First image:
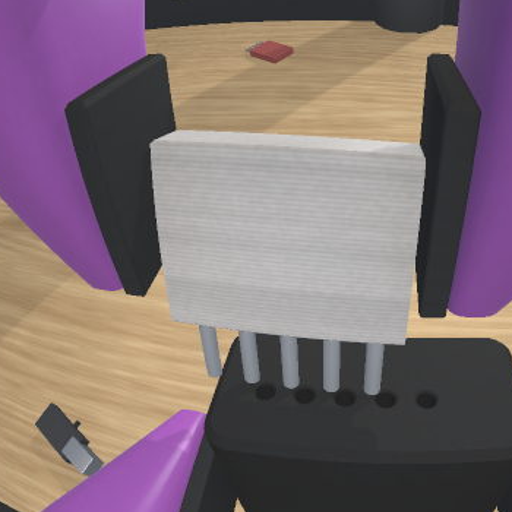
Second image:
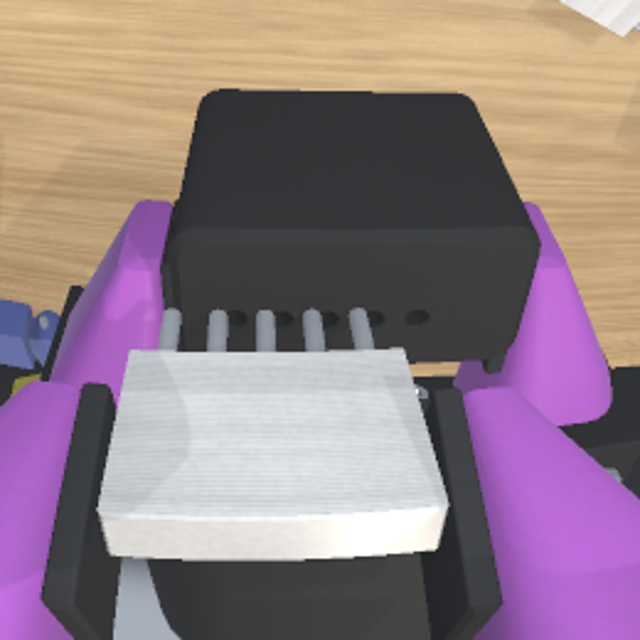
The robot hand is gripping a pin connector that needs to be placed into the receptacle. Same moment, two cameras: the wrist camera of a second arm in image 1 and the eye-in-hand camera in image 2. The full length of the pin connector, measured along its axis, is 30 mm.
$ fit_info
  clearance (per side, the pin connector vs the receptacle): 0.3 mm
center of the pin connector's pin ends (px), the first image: (291, 382)
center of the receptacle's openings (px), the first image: (344, 397)
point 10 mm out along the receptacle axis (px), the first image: (342, 342)
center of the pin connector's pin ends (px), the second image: (265, 316)
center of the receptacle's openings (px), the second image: (326, 321)
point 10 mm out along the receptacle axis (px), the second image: (331, 388)
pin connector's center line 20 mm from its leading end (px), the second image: (270, 448)
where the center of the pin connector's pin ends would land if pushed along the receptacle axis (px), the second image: (265, 312)
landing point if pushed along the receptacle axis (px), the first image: (291, 385)

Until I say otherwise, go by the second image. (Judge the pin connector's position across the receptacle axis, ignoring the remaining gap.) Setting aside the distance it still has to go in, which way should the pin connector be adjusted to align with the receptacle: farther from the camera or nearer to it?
Farther

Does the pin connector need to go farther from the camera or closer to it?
Farther from the camera, by 2 mm.

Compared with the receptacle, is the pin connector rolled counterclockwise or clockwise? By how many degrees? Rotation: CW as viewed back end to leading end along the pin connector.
0 deg

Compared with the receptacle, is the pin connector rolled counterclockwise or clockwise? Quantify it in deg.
0 deg

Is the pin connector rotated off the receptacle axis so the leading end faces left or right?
left

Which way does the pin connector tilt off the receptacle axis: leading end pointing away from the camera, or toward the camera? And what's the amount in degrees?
8 deg away

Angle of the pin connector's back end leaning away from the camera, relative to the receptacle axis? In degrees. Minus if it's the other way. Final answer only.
-8

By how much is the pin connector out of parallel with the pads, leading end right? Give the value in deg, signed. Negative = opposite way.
-2

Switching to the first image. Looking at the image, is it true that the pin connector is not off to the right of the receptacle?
Yes

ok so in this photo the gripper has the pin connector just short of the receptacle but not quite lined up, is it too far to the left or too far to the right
too far to the left
